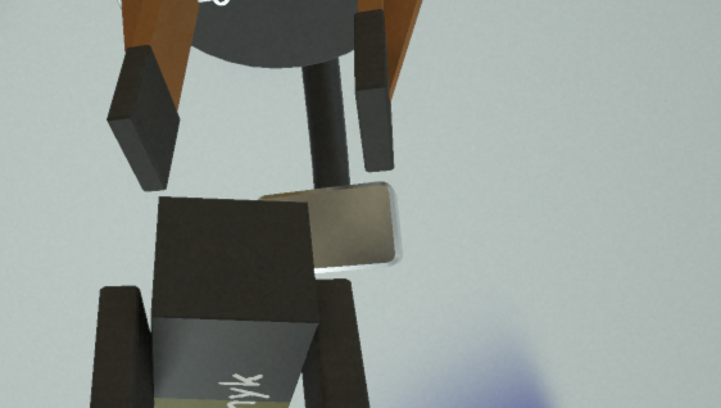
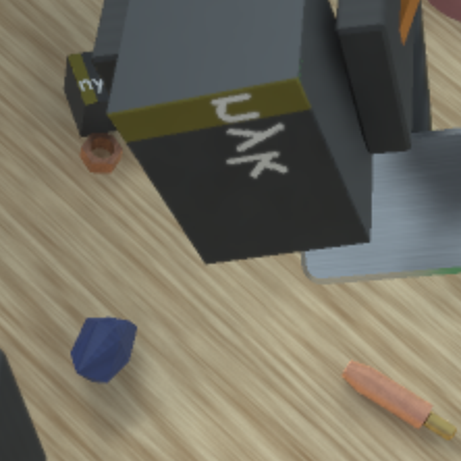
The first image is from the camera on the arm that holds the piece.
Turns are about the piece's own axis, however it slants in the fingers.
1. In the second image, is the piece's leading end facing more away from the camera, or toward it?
Toward

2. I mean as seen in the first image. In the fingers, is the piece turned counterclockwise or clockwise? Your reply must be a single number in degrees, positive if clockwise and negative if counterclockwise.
+5
